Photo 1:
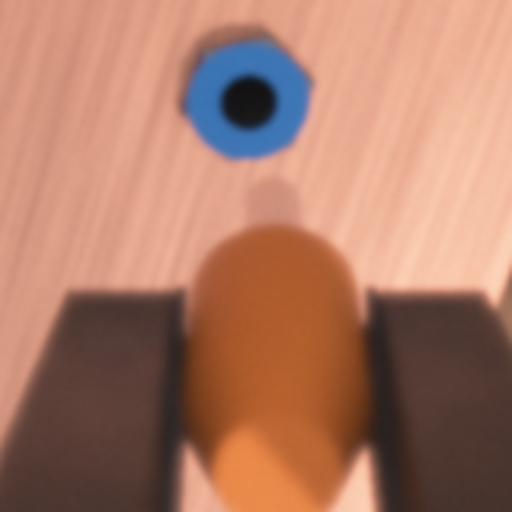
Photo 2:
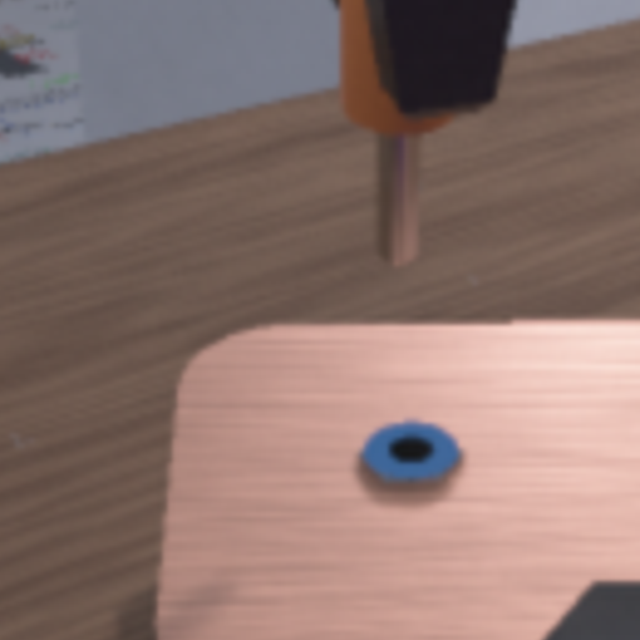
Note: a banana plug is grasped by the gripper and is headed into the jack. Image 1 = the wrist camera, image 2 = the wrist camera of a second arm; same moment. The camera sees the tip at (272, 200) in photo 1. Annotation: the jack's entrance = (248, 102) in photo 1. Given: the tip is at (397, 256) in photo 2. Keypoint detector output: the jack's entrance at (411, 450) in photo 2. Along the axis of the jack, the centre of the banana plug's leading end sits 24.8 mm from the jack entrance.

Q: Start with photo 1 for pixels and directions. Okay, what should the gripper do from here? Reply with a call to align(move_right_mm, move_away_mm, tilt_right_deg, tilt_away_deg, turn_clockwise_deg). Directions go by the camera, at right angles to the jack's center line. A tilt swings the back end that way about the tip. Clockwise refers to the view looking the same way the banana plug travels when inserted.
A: align(-0.2, 1.1, 4, 1, 0)
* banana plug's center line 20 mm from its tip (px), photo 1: (275, 315)
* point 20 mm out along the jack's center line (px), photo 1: (268, 190)
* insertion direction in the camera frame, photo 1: [-0.07, -0.35, 0.93]
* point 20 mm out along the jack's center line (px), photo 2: (408, 294)
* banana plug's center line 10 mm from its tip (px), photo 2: (398, 173)
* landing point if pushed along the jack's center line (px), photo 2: (401, 452)
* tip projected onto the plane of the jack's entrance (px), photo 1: (248, 89)
